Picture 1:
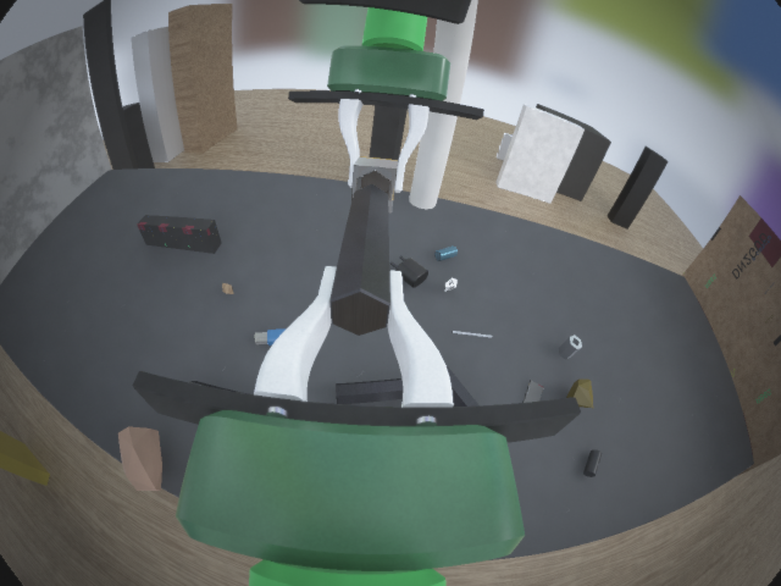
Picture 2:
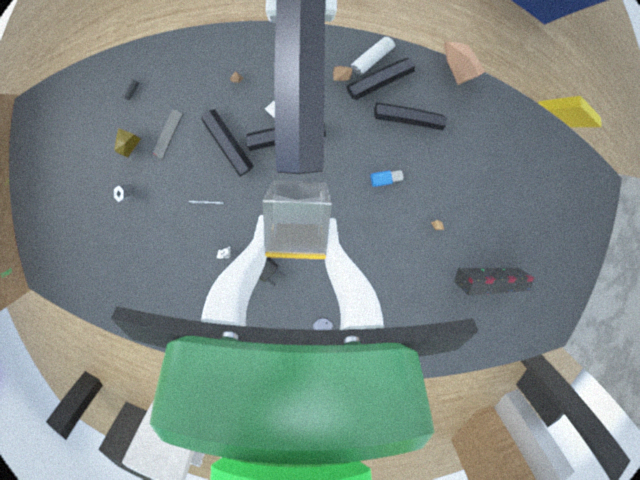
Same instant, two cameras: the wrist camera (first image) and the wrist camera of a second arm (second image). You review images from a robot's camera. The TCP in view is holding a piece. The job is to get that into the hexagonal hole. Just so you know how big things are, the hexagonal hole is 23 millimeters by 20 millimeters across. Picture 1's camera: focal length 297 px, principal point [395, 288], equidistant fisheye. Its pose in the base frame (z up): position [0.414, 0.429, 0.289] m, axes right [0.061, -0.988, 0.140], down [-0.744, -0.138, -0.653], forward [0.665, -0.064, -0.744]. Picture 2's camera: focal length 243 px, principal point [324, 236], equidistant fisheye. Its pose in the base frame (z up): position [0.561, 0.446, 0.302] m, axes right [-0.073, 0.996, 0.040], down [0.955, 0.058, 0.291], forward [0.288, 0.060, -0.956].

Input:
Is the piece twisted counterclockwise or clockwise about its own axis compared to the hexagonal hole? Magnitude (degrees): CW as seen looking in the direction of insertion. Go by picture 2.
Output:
0°

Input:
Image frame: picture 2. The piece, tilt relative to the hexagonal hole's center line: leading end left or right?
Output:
Right

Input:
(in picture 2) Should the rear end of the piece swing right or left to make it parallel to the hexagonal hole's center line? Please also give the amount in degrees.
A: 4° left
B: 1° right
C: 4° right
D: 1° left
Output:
C

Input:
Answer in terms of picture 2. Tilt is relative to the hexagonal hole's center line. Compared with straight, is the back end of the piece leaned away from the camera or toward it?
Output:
Away from the camera

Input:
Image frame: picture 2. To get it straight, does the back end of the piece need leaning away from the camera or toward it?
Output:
Toward the camera

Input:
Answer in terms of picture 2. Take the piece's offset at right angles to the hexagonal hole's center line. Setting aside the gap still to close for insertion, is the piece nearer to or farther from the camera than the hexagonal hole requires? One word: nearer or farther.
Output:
farther

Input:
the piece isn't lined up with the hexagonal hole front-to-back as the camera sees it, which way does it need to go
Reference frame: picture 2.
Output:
forward, toward the camera
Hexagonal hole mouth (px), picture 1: [373, 189]
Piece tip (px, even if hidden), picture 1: [370, 201]
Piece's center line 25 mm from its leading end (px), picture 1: [368, 220]
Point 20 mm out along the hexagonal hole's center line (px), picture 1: [369, 200]
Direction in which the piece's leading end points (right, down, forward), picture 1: [-0.03, -0.65, 0.76]
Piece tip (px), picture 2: [300, 169]
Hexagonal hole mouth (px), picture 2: [298, 190]
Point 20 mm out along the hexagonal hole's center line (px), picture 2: [300, 143]
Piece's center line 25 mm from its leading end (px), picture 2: [299, 112]
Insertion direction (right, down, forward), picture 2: [-0.08, 0.88, 0.47]
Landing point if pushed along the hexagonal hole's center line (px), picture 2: [299, 187]
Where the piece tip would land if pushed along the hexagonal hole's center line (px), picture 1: [372, 196]
